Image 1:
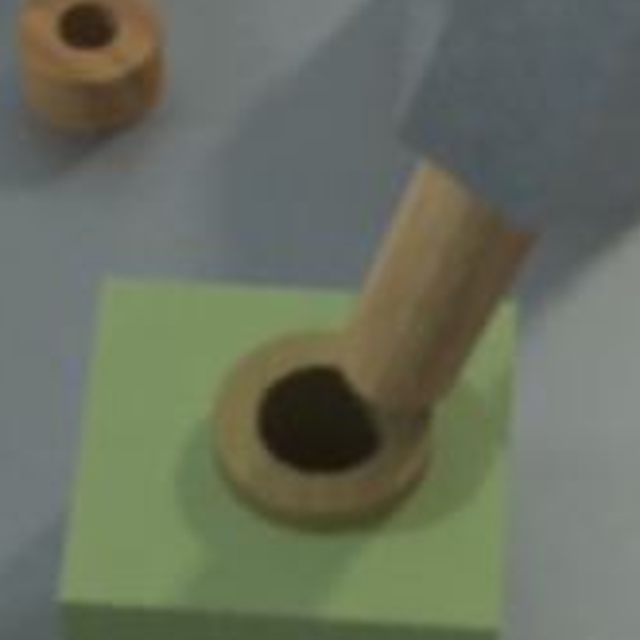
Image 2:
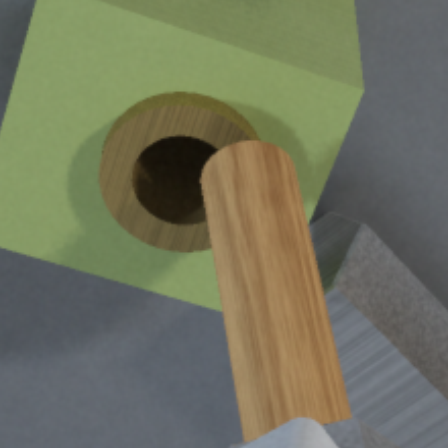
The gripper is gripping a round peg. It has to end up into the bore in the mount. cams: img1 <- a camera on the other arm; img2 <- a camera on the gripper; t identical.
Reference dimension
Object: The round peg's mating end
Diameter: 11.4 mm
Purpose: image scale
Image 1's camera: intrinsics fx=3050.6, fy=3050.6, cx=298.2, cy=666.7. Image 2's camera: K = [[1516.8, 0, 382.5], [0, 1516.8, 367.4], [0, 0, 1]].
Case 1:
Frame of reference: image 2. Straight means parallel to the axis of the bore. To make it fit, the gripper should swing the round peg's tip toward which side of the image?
Right
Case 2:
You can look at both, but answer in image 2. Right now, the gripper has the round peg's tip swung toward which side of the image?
Left
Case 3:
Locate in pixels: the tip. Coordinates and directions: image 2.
(248, 177)
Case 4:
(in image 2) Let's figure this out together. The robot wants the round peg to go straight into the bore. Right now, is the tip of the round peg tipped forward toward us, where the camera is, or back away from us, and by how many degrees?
Forward toward us, 12 degrees.
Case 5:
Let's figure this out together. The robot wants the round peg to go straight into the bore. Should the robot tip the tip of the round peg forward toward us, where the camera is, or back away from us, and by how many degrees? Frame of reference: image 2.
Back away from us, 12 degrees.
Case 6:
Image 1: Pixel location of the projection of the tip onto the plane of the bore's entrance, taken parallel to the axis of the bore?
(399, 378)
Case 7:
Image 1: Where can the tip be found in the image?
(400, 353)
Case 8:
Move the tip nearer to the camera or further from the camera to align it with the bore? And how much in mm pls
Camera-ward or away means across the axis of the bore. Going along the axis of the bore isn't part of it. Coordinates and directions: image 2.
Further, 3.3 mm
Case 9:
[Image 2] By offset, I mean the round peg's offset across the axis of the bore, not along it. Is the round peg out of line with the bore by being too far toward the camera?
Yes
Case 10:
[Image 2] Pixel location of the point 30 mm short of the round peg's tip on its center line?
(284, 362)
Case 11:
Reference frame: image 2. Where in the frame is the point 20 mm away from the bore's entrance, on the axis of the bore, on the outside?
(174, 267)
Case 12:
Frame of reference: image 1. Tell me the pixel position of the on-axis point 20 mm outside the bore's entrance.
(322, 287)
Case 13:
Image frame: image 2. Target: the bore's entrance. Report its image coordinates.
(182, 181)
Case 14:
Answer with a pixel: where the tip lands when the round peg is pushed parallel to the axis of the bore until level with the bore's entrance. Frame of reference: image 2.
(248, 162)
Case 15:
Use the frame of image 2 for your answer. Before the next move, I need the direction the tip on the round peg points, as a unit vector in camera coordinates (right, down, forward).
[-0.19, -0.74, 0.64]
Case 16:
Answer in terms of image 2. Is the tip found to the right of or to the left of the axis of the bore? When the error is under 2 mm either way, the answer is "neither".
Right
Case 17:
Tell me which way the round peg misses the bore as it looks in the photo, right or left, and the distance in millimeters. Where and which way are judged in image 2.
Right, 7.8 millimeters
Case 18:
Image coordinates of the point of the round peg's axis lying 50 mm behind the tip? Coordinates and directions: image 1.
(543, 78)
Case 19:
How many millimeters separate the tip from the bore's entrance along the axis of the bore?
3.8 mm
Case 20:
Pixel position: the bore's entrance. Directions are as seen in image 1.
(322, 419)
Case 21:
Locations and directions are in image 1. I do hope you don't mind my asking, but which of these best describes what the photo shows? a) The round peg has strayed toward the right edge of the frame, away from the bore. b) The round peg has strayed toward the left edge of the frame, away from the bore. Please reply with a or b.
a
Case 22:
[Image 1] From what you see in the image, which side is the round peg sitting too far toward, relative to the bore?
The right
